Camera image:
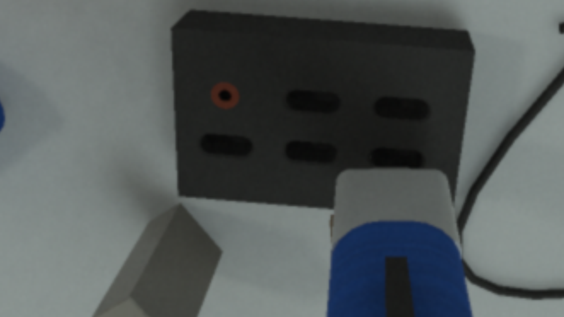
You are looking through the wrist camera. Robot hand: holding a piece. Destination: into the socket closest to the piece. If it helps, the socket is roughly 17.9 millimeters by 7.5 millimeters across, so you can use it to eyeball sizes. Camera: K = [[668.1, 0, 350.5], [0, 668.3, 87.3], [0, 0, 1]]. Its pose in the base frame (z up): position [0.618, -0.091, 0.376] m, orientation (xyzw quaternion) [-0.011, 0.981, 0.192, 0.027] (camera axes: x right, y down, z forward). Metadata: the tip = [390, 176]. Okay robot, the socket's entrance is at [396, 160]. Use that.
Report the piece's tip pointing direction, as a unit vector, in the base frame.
[0.03, -0.03, -1.00]
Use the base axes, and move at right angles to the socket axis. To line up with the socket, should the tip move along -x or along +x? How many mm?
2 mm -x
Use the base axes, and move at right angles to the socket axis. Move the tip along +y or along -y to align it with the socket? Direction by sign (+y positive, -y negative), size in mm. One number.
-3
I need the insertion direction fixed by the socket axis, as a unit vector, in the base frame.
[0.00, 0.00, -1.00]
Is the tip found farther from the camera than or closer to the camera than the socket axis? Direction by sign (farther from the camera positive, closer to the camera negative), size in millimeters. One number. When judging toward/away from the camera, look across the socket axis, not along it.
3
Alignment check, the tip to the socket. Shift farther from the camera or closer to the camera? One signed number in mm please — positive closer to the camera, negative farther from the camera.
3
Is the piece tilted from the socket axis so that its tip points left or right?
left
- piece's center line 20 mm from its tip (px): [392, 211]
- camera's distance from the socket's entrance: 22.6 cm
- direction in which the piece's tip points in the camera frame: [0.02, -0.40, 0.91]
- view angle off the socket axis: 28 deg
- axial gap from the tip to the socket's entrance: 6 mm
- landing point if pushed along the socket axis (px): [390, 167]
